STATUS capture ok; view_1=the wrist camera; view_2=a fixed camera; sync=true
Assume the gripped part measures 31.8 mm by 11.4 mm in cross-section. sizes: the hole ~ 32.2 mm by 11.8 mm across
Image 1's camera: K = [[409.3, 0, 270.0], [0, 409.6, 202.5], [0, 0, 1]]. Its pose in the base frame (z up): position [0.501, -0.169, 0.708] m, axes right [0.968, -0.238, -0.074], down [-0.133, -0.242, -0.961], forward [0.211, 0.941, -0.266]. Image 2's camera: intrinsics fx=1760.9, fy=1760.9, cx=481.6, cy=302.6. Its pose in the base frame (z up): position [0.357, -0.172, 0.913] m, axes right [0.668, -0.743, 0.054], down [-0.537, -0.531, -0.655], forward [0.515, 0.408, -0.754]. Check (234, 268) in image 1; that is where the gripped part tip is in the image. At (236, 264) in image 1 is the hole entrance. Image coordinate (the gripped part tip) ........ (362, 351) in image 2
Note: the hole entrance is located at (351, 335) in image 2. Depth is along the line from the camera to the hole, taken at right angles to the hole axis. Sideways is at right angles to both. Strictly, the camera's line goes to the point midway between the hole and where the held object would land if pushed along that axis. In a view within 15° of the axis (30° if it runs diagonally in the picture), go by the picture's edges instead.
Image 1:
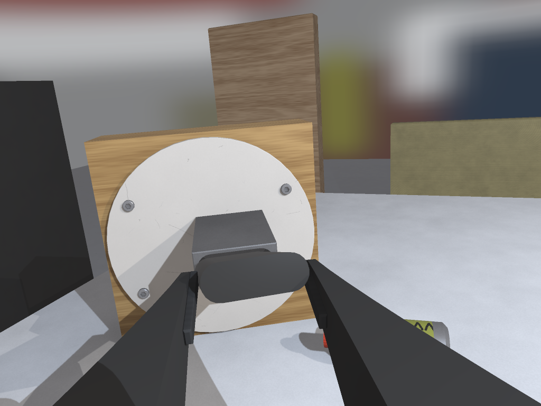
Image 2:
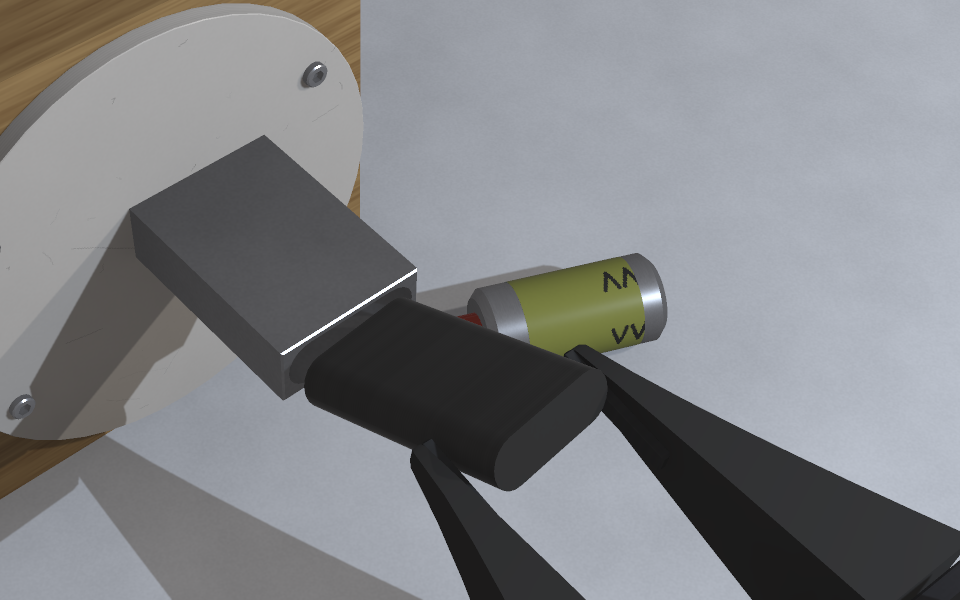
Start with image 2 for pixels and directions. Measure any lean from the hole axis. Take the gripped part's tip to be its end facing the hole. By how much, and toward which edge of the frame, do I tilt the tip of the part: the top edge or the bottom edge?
15° toward the top edge
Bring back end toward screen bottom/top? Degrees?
Toward screen bottom, 15°
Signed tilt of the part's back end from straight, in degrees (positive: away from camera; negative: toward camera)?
-16°
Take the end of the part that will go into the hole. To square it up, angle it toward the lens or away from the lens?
Toward the lens
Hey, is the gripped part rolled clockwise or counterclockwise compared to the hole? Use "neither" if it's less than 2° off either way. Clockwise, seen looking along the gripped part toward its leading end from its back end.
neither
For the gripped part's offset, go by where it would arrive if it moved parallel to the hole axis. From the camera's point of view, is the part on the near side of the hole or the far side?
The near side.
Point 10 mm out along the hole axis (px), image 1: (238, 274)
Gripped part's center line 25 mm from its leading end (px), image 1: (243, 272)
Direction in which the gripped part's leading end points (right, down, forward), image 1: [-0.21, 0.11, 0.97]
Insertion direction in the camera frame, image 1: [-0.14, -0.25, 0.96]
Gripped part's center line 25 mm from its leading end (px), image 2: (450, 387)
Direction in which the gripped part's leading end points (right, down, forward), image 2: [-0.72, -0.26, 0.64]
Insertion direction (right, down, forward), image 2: [-0.67, -0.58, 0.46]
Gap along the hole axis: 4.7 mm
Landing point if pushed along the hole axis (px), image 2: (347, 337)
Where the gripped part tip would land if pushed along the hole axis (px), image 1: (233, 264)
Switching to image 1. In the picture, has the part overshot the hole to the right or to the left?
It has overshot to the left.
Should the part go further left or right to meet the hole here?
right
